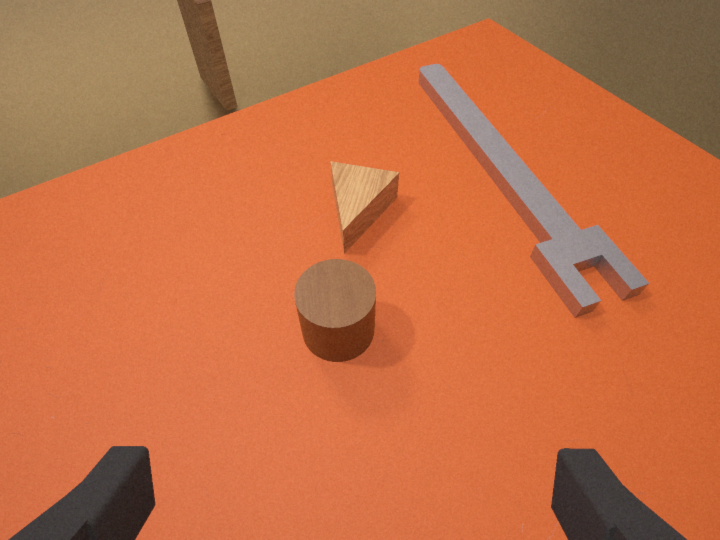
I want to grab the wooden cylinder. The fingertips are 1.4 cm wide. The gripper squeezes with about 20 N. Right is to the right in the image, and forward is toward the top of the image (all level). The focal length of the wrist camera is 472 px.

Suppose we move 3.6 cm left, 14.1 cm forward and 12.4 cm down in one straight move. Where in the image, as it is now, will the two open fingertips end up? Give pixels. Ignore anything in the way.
(225, 280) and (376, 281)

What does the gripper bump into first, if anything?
The table

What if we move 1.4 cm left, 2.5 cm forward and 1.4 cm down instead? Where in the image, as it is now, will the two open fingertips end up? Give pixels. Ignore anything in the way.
(142, 396) and (468, 398)

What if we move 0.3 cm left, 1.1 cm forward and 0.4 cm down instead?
(157, 436) and (527, 437)
